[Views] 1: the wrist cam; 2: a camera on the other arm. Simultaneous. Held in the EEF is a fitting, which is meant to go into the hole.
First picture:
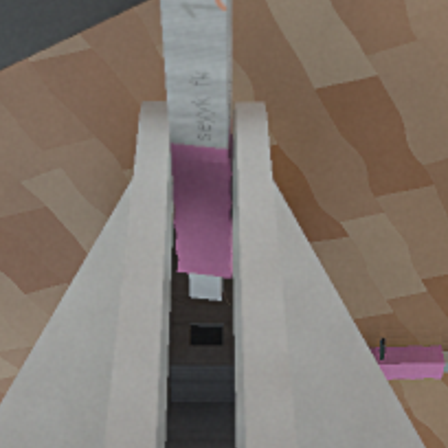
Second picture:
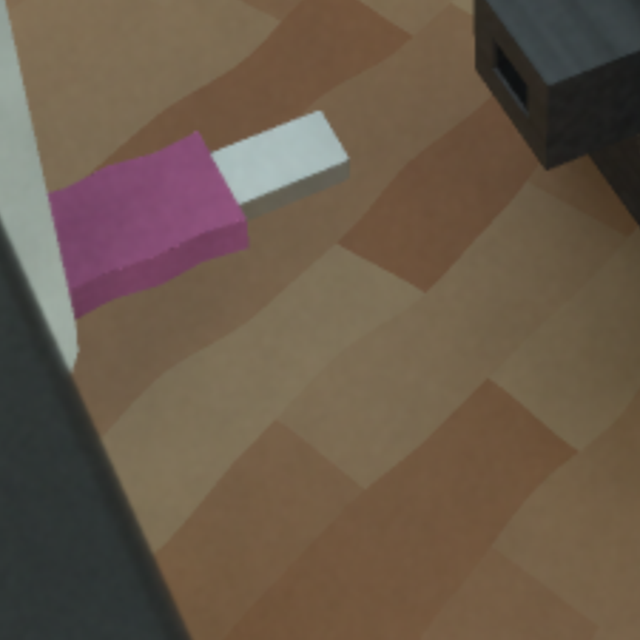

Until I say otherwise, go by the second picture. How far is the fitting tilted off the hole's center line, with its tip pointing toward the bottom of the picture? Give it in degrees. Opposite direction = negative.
-1
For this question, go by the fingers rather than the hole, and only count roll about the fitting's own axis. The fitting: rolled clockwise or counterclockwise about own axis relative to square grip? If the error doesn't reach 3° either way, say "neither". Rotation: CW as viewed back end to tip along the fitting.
Clockwise
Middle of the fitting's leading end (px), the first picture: (207, 291)
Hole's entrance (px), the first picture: (206, 334)
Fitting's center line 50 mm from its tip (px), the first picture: (198, 39)
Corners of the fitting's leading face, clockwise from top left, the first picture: (192, 281), (223, 284), (221, 301), (190, 297)
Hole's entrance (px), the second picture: (509, 77)
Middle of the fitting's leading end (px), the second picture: (335, 144)
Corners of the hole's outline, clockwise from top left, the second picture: (493, 39), (526, 86), (526, 114), (493, 68)
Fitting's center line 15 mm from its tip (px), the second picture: (102, 238)
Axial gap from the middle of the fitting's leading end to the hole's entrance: 12 mm
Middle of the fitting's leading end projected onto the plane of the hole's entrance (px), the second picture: (510, 77)
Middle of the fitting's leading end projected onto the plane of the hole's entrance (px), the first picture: (206, 334)
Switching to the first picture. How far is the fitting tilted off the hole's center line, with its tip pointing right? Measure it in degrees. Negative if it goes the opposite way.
1
